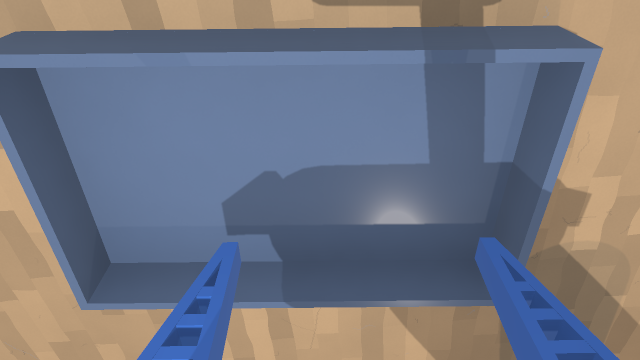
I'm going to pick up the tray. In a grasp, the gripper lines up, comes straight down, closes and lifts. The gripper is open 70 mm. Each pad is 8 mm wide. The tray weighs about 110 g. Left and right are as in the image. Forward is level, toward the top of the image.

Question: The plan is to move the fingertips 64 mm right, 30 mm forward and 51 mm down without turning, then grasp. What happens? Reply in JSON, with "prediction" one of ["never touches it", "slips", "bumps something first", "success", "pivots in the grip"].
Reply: {"prediction": "success"}
